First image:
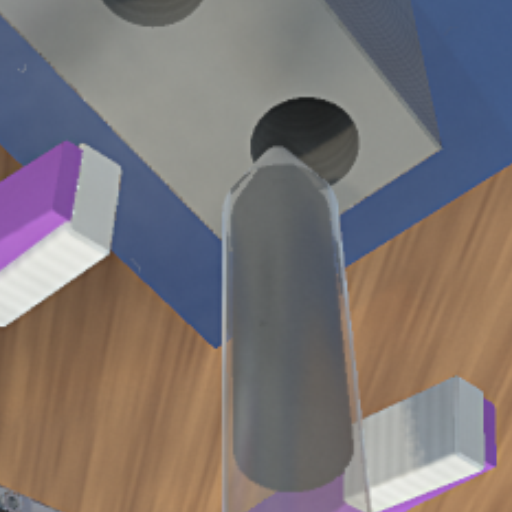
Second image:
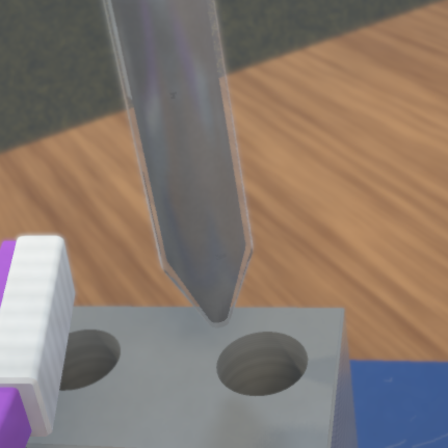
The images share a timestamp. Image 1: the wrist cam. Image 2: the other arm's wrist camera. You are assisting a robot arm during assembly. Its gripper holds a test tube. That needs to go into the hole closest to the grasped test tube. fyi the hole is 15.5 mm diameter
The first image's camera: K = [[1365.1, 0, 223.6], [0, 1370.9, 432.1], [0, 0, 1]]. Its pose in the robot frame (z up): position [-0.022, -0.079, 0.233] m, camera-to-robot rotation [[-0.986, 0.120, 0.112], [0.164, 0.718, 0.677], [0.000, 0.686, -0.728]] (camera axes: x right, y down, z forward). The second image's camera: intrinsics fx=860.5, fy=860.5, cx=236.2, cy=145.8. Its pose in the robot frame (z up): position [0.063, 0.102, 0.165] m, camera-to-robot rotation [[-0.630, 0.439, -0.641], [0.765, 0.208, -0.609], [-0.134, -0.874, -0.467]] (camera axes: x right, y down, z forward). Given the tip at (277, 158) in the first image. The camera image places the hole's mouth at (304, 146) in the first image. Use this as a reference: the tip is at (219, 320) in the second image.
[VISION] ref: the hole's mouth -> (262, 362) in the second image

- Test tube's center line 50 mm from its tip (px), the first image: (291, 408)
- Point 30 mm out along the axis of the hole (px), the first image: (315, 274)
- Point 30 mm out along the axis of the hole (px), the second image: (238, 212)
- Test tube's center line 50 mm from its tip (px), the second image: (165, 33)
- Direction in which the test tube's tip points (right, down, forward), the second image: [0.14, 0.88, 0.46]
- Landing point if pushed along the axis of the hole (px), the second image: (227, 365)
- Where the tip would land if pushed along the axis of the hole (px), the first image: (275, 120)
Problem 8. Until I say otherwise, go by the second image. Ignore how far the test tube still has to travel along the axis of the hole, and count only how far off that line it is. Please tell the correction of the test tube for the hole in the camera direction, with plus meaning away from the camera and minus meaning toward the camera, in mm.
-0.9 mm
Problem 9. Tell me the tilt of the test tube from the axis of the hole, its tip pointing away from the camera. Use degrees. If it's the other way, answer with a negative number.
-0.4
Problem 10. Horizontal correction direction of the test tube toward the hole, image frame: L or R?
R
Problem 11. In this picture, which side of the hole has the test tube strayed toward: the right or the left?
It has strayed toward the left.
